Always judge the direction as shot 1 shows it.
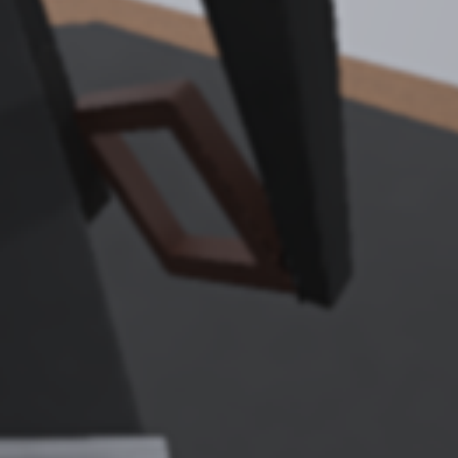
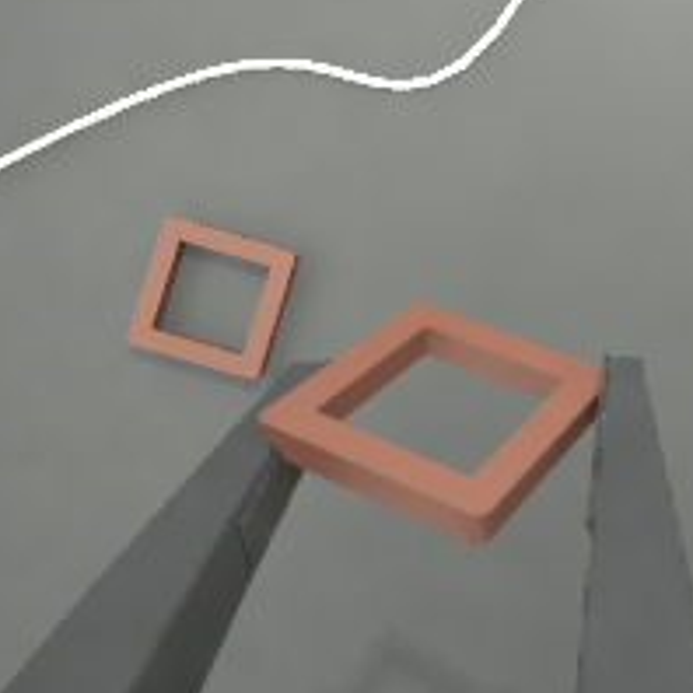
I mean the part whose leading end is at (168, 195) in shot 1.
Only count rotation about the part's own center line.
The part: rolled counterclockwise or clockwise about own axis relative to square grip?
counterclockwise
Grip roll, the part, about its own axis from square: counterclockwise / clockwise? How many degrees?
counterclockwise, 24°
